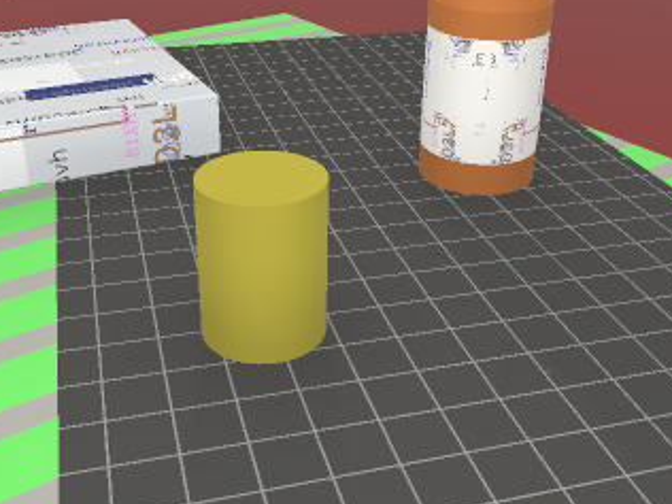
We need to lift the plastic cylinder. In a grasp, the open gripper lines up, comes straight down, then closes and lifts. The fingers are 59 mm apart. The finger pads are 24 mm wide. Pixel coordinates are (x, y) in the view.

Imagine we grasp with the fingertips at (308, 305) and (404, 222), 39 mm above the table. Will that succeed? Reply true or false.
false
